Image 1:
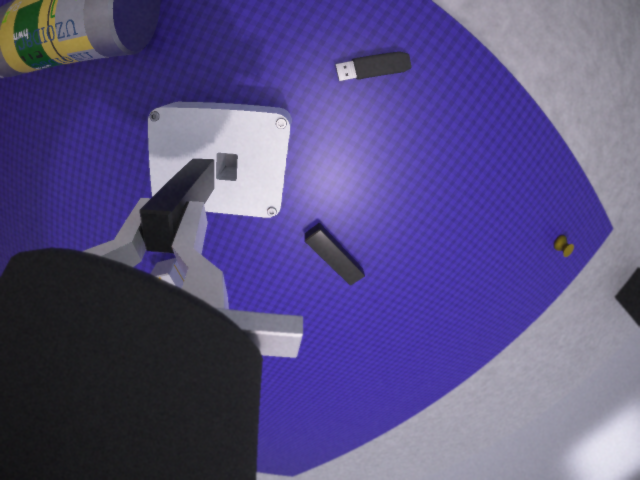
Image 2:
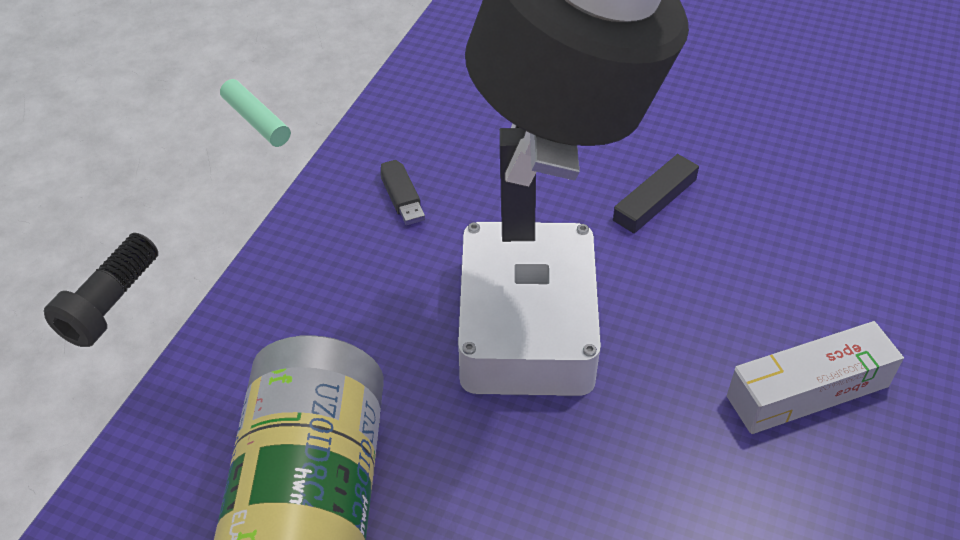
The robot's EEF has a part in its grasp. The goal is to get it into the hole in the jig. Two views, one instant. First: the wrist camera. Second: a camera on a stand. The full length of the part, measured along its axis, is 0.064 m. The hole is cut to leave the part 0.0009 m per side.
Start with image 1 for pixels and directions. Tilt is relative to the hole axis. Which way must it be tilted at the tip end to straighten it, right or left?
right
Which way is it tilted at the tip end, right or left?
left
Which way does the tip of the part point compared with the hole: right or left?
Left
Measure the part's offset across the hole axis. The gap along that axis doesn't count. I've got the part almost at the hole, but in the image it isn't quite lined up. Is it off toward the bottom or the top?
top
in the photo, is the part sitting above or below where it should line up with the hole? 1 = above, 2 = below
1
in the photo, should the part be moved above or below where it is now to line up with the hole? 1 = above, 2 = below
2
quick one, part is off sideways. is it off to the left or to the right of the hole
to the left
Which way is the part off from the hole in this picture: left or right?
left
